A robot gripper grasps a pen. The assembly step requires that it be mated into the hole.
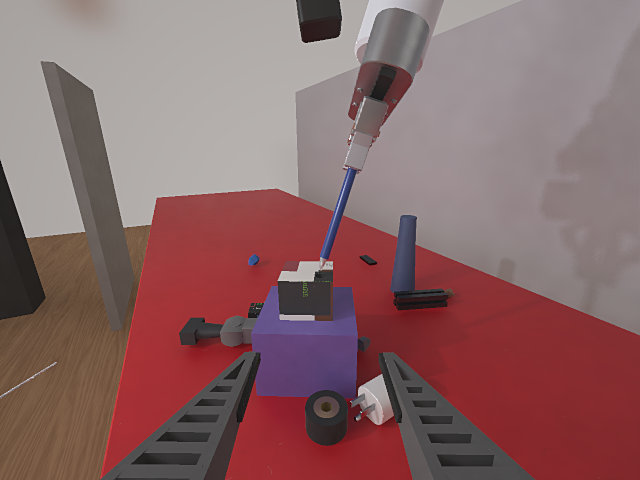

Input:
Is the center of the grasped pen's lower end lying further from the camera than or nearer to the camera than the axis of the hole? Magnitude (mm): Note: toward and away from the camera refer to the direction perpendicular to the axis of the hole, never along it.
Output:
Hard to tell from this view: probably between 9.0 mm nearer and 1.0 mm further. I'd look again from closer, or from another side.

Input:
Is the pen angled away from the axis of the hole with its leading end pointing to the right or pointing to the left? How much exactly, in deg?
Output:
Left, 18.3°

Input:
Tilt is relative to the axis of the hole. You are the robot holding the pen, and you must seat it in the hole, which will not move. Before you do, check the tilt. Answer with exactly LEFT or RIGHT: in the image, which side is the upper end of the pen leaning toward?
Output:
RIGHT

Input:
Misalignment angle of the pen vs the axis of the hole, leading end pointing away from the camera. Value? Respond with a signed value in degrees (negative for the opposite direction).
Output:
-12.4
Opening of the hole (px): [320, 275]
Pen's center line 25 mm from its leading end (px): [326, 248]
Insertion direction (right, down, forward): [0.01, 0.95, 0.31]
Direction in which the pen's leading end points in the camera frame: [-0.30, 0.95, 0.09]
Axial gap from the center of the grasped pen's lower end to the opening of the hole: 2.4 mm
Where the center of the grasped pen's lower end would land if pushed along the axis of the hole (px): [318, 276]
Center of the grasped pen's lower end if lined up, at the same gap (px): [320, 273]
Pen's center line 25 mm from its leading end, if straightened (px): [318, 249]
